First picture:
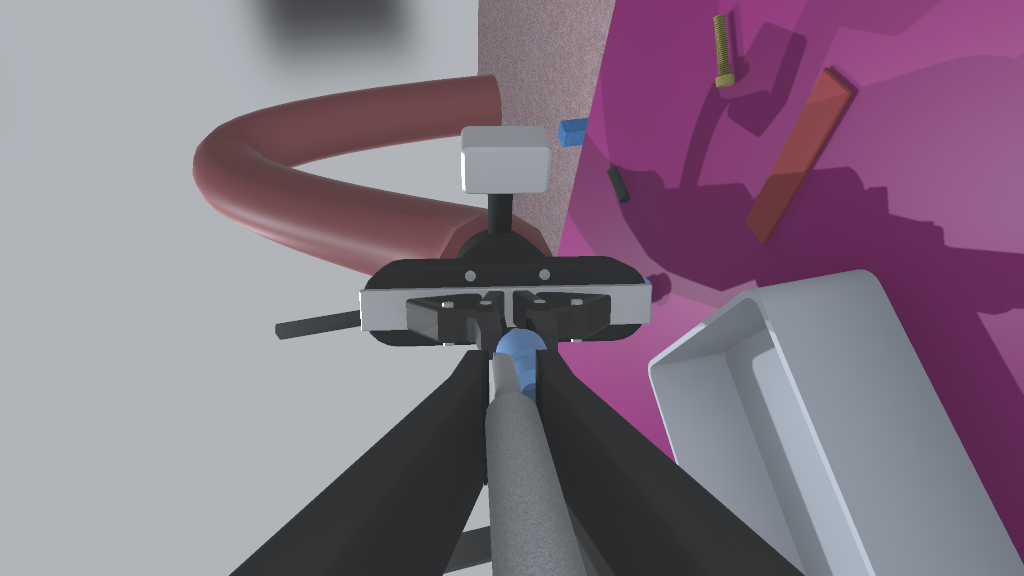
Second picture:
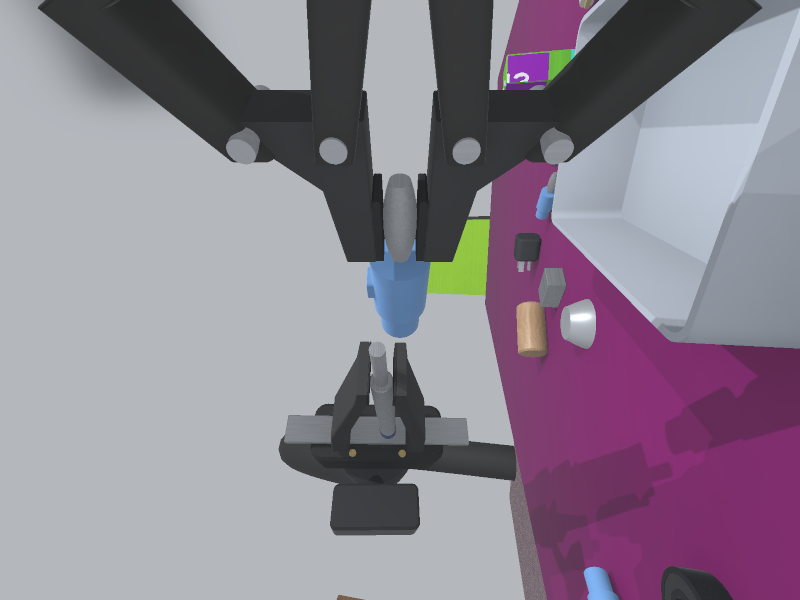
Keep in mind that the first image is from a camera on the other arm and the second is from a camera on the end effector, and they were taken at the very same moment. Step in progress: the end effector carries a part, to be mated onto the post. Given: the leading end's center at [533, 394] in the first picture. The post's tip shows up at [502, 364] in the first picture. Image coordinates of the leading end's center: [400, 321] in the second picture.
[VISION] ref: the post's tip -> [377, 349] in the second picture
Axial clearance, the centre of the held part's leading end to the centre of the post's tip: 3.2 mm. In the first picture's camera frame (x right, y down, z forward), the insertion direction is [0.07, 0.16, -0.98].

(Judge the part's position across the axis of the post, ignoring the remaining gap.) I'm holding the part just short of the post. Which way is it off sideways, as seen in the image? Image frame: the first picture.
Right.
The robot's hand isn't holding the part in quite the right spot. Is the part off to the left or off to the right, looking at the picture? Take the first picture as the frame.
It's off to the right.
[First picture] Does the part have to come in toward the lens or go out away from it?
in
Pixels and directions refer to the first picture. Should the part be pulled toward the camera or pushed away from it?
pulled
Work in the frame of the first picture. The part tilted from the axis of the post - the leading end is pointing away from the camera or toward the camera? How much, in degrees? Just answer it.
0 deg
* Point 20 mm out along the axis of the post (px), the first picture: [499, 342]
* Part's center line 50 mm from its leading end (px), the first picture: [518, 342]
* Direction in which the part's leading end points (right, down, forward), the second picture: [0.00, 0.54, 0.84]
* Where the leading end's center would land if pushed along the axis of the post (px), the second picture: [400, 325]
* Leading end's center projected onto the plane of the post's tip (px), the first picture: [534, 398]
